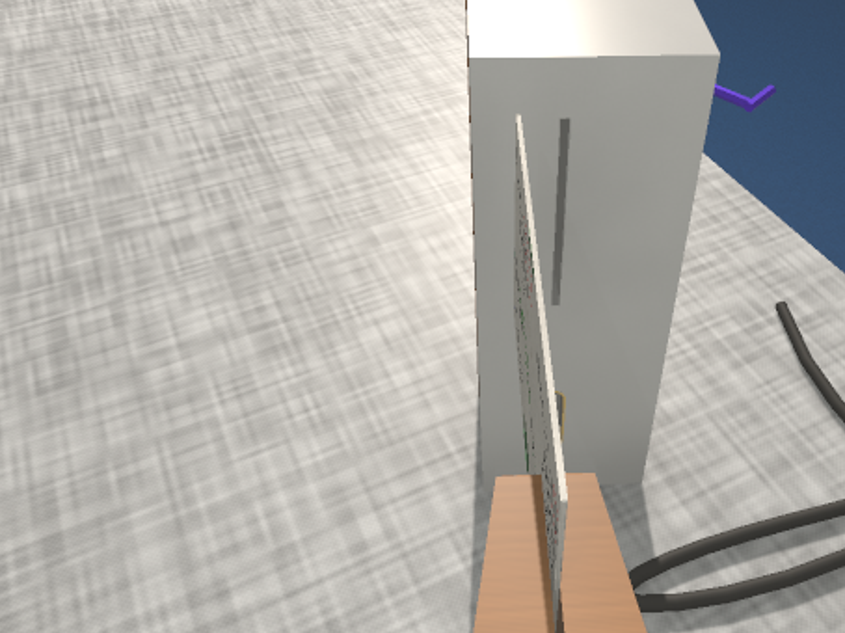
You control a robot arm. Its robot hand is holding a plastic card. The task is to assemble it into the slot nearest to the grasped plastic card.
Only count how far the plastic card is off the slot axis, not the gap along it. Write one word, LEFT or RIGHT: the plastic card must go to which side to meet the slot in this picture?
RIGHT
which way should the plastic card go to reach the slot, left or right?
right
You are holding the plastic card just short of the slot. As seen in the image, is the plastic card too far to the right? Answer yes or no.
No
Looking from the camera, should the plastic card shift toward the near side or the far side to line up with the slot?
Far side
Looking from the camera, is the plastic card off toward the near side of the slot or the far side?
Near side
